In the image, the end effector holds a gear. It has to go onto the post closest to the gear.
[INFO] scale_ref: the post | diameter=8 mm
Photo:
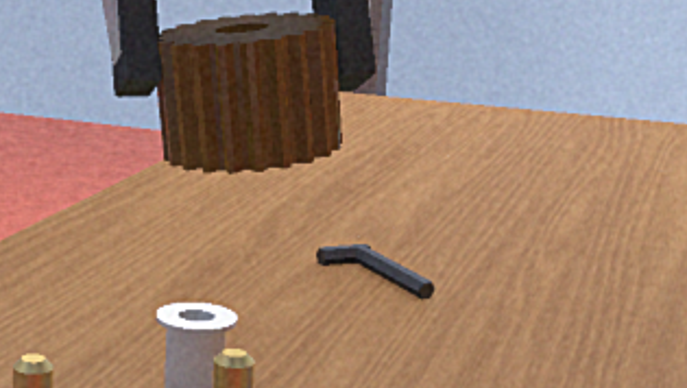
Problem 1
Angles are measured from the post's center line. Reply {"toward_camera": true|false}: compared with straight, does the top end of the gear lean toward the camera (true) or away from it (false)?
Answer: {"toward_camera": true}
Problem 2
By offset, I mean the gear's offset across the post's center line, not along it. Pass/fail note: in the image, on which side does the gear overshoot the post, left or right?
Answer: Right
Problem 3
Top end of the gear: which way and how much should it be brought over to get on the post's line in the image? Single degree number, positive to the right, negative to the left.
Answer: 7°
